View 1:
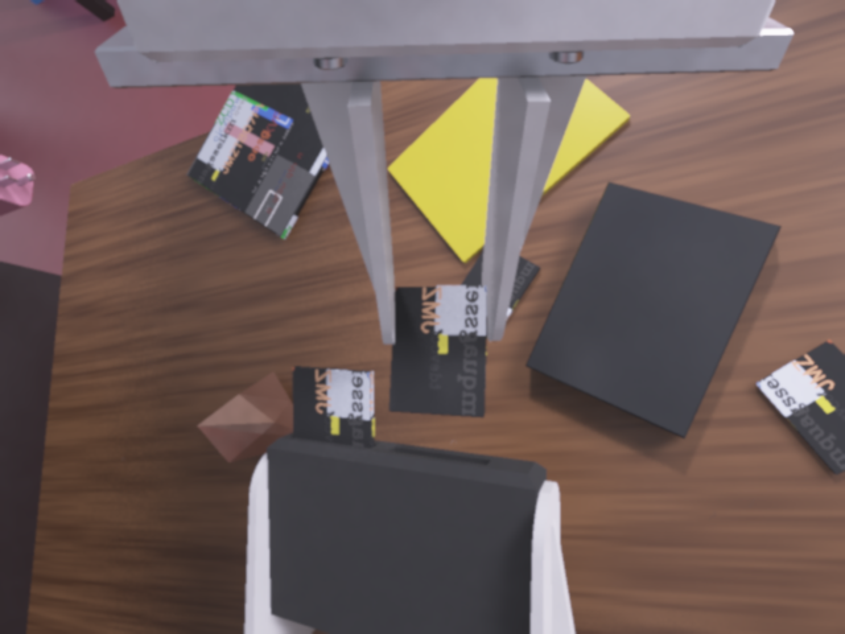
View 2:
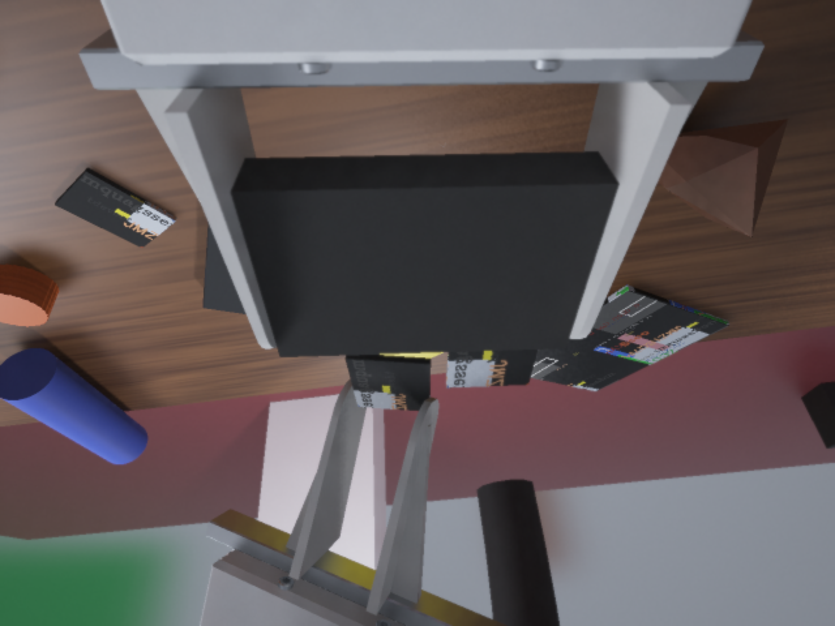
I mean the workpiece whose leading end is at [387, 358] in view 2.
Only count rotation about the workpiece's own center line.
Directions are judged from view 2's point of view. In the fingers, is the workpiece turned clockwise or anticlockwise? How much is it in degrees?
16° anticlockwise
